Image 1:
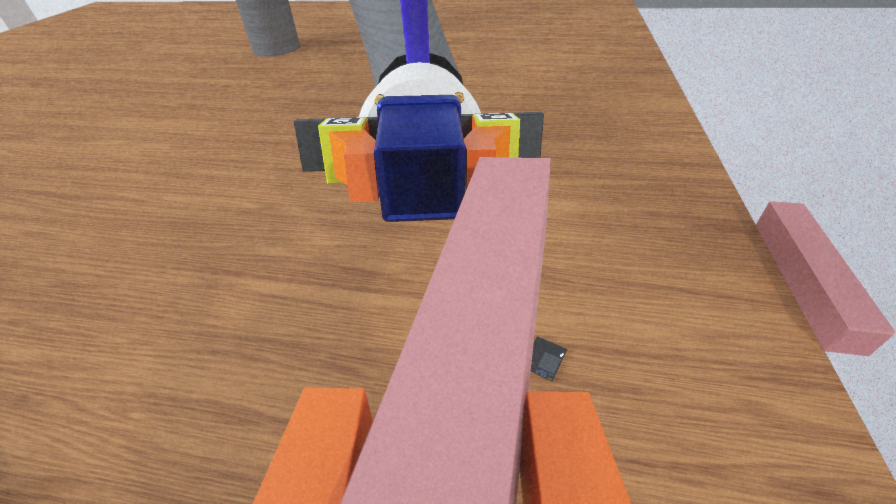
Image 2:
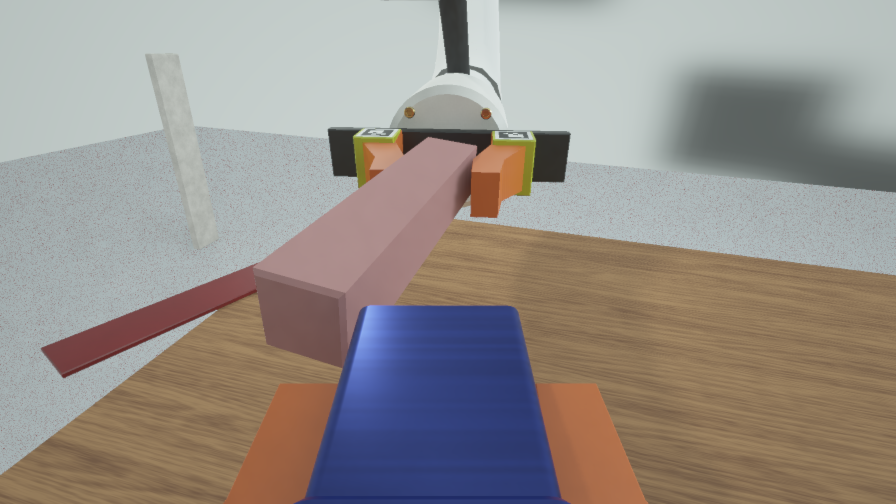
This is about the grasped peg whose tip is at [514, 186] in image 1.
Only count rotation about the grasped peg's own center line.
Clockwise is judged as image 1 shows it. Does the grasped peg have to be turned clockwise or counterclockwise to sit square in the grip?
Clockwise

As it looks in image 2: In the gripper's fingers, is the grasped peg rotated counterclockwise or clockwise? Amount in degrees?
Clockwise, 5.5 deg

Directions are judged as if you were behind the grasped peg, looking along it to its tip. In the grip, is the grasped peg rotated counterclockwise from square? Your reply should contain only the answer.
Yes

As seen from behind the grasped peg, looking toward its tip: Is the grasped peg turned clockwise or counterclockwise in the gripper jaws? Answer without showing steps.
Counterclockwise
